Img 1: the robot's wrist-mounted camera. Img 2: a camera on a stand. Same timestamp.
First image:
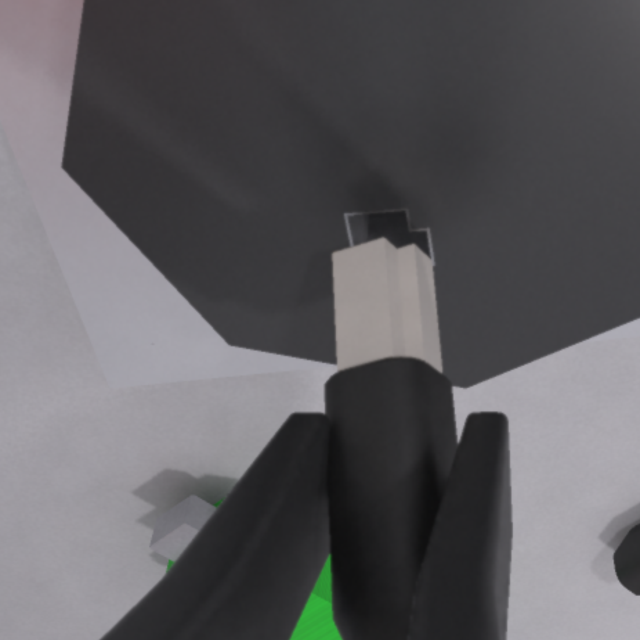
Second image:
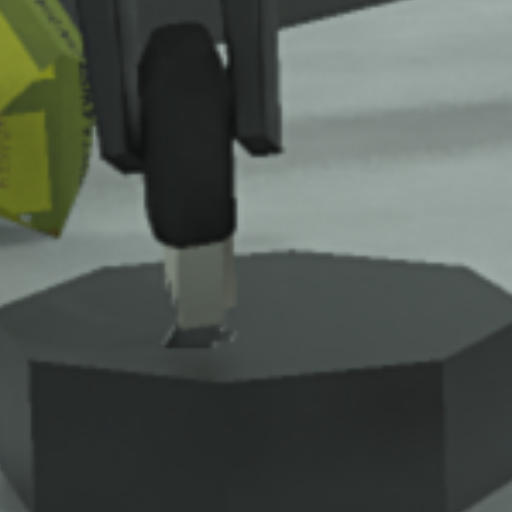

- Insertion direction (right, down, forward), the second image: [0.02, 0.99, 0.17]
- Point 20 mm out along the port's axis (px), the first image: (374, 367)
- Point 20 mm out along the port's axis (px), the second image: (188, 202)

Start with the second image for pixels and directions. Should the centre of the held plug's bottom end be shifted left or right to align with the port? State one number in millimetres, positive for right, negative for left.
-0.4
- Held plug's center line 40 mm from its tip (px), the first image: (404, 613)
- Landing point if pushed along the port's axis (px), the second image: (196, 333)
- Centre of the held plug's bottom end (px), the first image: (380, 263)
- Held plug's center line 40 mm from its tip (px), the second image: (183, 75)
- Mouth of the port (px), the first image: (383, 251)

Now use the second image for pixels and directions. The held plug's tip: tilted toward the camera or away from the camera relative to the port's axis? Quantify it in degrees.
Away, 23.7°

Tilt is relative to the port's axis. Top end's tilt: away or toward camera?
toward
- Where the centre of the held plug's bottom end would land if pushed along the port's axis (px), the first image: (382, 239)
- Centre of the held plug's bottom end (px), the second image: (195, 304)
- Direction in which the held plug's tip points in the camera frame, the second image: [0.00, 0.83, 0.55]

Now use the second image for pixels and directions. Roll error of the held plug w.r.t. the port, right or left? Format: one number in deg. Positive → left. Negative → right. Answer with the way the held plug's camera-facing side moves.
-18.5

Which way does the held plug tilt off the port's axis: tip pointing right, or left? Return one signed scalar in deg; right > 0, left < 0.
0.7
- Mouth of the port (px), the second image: (193, 336)
